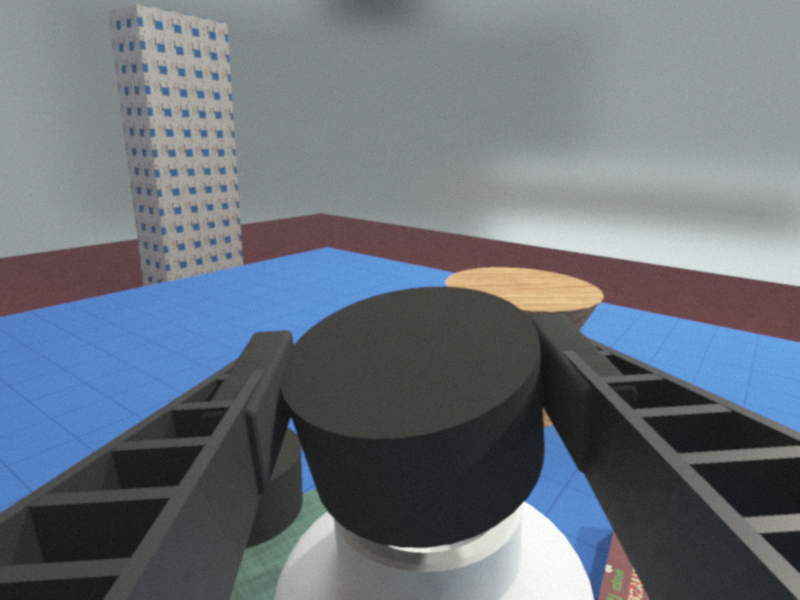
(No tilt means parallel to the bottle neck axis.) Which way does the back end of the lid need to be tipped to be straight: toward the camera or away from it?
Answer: The back end needs to be tipped away from the camera.

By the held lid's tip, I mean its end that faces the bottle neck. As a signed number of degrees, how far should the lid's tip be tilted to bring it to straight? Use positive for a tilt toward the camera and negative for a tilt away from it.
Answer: +10°

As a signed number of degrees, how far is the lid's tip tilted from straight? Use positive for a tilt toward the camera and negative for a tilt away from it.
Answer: -10°

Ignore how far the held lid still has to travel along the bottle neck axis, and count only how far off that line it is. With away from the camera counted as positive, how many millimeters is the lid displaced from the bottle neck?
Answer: -7.7 mm

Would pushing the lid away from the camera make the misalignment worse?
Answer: No

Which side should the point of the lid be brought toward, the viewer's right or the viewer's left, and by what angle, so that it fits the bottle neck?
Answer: The viewer's left, 6°

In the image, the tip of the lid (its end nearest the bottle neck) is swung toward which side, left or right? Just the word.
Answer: right

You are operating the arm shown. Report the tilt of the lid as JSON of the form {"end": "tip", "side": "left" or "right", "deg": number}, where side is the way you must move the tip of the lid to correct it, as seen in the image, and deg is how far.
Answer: {"end": "tip", "side": "left", "deg": 6}

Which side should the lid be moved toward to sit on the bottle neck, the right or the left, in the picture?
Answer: left

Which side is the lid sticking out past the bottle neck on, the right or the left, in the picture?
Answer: right

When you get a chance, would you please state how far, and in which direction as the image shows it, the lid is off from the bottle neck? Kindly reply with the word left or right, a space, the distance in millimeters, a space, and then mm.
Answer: right 0.6 mm
